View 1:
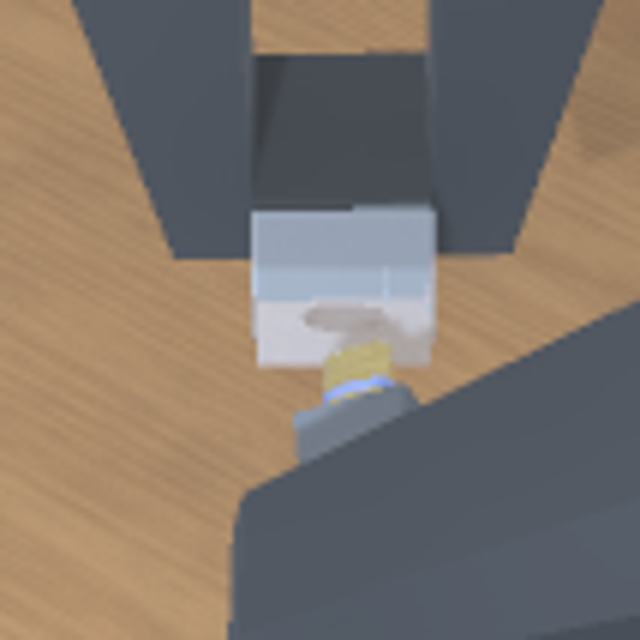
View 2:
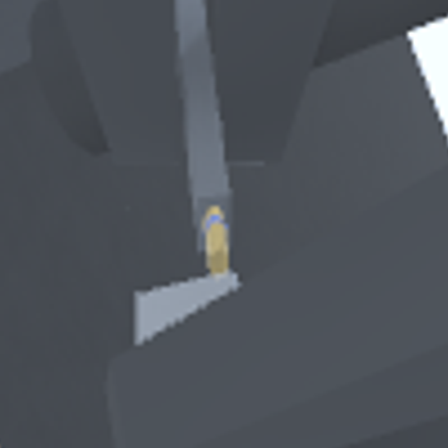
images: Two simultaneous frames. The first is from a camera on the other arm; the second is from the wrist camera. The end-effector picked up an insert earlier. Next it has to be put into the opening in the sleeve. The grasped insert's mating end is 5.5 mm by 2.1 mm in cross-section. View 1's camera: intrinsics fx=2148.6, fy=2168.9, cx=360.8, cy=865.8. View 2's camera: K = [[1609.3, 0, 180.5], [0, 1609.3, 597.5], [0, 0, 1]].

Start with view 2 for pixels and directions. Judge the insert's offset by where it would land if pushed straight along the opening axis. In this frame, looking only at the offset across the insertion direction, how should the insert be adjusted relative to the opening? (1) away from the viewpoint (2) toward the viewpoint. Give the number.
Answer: 1
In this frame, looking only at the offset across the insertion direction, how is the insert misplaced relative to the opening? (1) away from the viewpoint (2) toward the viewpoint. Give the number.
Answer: 2
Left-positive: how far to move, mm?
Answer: 0.8 mm
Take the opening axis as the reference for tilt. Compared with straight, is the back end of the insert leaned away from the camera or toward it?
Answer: Away from the camera
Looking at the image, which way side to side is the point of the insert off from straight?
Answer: Right
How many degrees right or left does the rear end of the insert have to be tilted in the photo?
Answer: 5.2° right.
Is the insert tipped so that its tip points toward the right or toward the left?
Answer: Its tip points toward the right.
